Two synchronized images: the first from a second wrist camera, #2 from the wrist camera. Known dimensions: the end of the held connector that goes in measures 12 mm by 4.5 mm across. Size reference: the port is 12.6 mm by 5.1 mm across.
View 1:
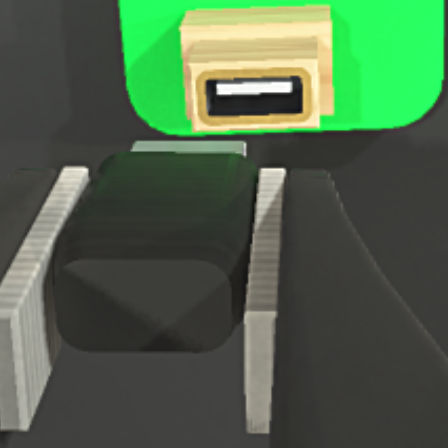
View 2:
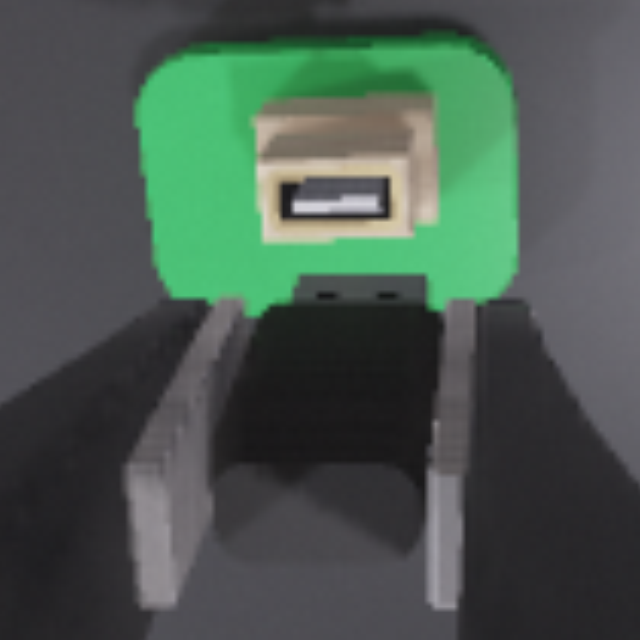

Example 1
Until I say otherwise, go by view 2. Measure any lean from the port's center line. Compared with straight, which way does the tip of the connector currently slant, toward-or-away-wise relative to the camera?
Toward the camera

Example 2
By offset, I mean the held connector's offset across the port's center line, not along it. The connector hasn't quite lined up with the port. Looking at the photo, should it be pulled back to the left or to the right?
It should be pulled back to the left.

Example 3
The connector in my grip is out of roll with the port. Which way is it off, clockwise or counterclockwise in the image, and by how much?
Clockwise, by 2°.

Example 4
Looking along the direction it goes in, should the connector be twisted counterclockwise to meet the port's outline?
Yes.

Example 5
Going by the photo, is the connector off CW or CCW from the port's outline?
It's off 2° CW.
